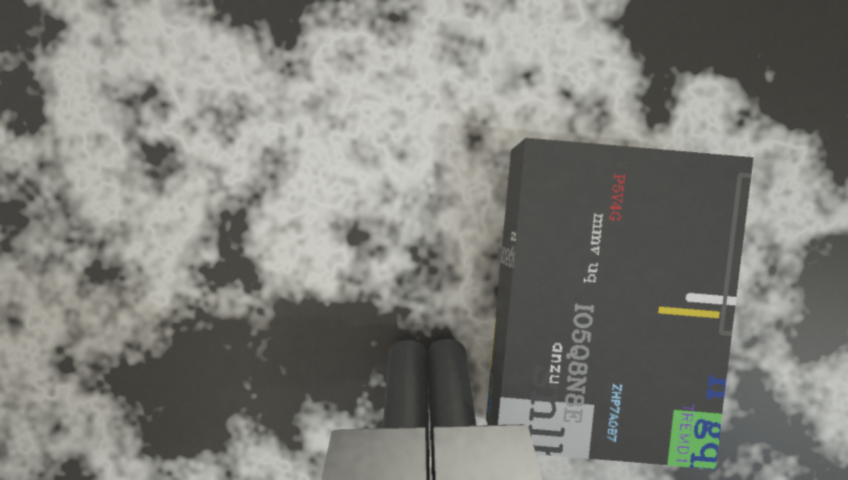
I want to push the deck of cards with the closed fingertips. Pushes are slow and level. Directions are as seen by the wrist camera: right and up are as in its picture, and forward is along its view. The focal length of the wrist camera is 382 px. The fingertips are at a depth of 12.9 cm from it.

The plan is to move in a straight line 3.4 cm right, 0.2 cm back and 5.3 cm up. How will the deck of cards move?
It slides, and turns clockwise by about 20° (seen from above).

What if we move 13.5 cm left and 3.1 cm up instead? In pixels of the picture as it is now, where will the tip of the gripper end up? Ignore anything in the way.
[27, 258]
